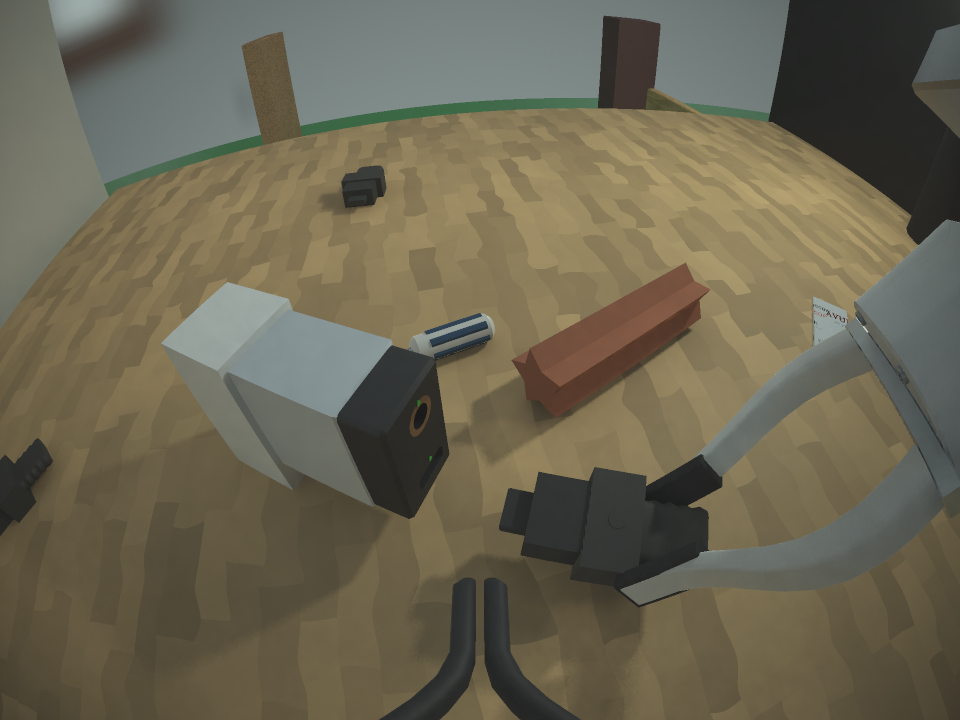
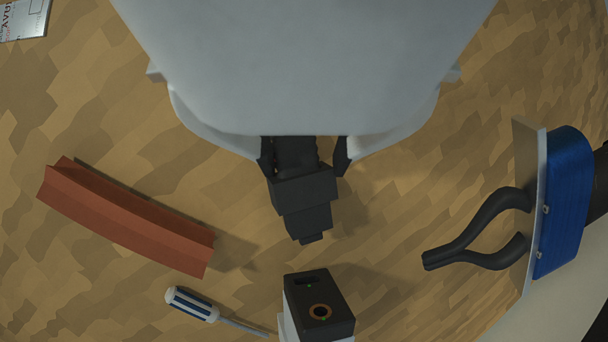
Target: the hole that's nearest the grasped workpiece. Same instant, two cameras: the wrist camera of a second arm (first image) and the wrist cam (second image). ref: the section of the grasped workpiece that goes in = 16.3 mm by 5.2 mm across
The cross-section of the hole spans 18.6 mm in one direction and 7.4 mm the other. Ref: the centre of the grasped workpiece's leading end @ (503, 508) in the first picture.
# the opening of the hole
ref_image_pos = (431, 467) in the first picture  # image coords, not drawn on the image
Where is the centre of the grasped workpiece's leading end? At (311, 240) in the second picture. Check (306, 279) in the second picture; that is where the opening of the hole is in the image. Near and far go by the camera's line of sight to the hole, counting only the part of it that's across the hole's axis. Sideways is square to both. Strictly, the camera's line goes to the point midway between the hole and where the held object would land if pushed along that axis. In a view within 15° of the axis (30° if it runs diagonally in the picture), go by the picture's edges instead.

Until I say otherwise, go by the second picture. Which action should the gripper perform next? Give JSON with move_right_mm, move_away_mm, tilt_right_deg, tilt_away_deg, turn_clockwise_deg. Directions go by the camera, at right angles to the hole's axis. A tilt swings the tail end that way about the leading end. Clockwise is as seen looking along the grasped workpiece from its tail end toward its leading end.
{"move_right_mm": -2.5, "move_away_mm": -5.1, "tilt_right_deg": 10, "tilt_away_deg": 1, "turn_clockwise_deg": 4}
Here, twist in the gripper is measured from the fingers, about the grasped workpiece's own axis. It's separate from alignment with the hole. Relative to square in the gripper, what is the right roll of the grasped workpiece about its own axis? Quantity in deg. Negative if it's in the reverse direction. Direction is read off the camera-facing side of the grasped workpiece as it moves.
19
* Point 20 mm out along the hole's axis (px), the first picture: (479, 485)
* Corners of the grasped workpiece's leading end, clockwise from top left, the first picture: (508, 487), (507, 492), (498, 530), (499, 525)
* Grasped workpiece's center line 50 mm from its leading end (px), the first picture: (635, 532)
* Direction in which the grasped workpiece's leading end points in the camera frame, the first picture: [-0.97, -0.18, 0.16]
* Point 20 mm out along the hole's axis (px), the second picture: (307, 258)
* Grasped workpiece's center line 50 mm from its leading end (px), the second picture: (299, 171)
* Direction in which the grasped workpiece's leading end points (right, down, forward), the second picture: [0.16, 0.94, 0.32]
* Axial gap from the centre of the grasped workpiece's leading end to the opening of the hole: 0.031 m
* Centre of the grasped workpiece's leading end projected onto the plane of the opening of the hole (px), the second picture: (310, 275)
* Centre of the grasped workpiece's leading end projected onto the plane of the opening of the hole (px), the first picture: (428, 481)
